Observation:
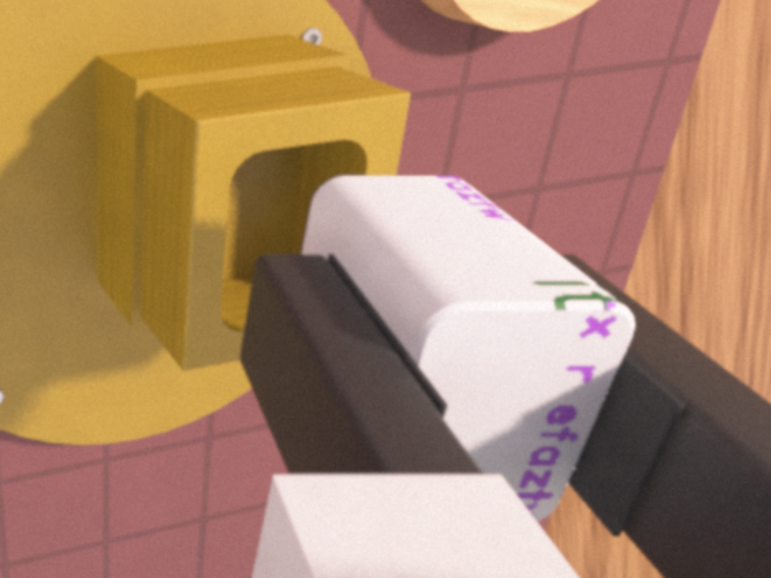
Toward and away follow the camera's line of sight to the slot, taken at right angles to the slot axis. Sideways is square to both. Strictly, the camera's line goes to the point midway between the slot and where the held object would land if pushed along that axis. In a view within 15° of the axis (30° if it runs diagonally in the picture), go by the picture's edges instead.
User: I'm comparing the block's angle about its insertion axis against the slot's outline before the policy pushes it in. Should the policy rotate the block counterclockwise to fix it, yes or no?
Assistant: Yes.
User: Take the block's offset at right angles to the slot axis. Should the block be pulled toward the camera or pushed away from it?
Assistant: pushed
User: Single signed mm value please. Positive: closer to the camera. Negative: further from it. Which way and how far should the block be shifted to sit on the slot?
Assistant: -3
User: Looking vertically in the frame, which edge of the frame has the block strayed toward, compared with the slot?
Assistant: The top edge
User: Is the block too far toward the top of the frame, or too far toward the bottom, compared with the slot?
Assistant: Too far toward the top
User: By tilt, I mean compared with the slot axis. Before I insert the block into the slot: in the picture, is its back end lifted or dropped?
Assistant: Dropped
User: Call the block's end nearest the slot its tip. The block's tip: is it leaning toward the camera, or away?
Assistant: away
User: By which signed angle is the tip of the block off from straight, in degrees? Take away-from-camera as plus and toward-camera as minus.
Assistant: +10°
